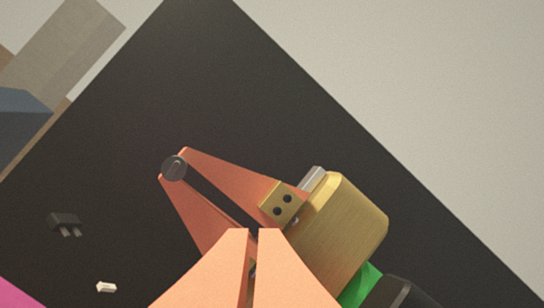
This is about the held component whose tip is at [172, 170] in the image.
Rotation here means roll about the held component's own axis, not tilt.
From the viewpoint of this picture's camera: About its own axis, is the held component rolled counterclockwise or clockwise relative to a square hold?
counterclockwise
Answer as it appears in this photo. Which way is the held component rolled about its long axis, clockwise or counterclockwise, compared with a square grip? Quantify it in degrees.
9.6° counterclockwise
